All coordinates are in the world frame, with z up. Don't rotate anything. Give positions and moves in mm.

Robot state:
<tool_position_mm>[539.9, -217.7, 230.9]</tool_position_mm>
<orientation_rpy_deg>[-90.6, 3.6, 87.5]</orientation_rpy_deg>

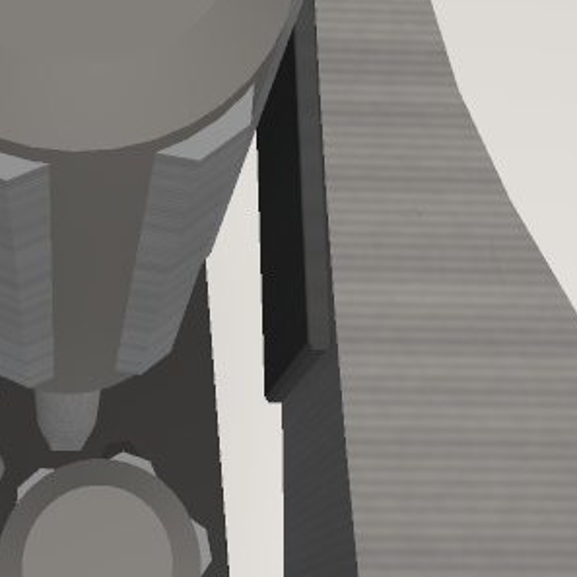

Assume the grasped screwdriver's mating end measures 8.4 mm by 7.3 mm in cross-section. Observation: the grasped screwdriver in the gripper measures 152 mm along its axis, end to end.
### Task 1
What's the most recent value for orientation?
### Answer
[-90.6, 3.6, 87.5]

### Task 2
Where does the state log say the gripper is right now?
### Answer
[539.9, -217.7, 230.9]

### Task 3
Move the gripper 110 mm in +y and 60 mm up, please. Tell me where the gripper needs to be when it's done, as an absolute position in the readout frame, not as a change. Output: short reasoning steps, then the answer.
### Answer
Now at [539.9, -217.7, 230.9]
Move by [0.0, 110.0, 60.0]
x: 539.9 + 0.0 = 539.9
y: -217.7 + 110.0 = -107.7
z: 230.9 + 60.0 = 290.9
Final answer: [539.9, -107.7, 290.9]
